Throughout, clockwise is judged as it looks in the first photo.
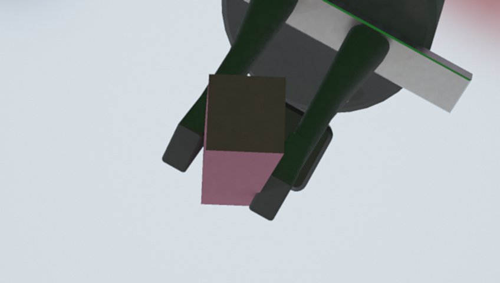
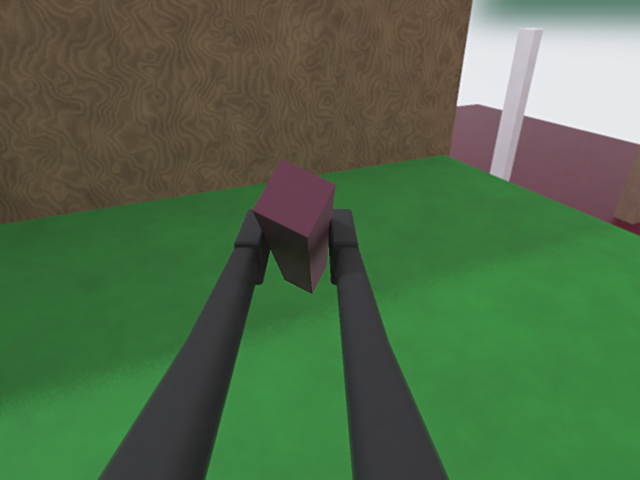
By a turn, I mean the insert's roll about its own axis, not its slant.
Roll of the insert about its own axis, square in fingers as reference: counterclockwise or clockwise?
Counterclockwise
